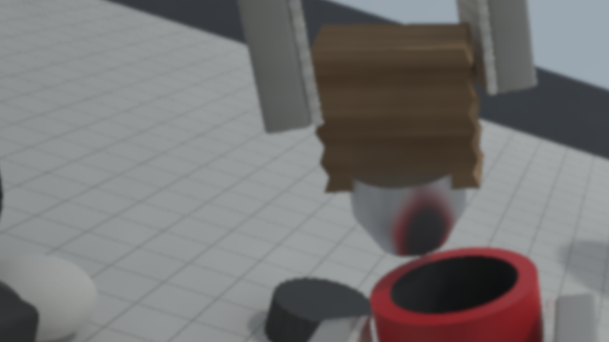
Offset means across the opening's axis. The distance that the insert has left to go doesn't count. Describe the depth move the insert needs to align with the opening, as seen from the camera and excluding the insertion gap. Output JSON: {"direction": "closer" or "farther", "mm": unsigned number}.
{"direction": "closer", "mm": 13.0}
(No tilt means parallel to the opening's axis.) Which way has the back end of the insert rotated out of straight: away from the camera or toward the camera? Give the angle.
Toward the camera, 11°
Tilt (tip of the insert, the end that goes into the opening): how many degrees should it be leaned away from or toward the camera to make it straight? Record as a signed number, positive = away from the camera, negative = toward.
-11°
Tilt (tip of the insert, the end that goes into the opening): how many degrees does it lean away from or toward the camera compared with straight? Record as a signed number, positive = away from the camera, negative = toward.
11°
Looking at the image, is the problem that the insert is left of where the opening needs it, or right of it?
It's left of it.
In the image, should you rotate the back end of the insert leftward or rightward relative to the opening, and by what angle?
Leftward, 3°
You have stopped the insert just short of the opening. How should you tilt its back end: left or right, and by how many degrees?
Left, 3°
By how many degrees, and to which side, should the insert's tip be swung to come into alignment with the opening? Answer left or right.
3 degrees, right
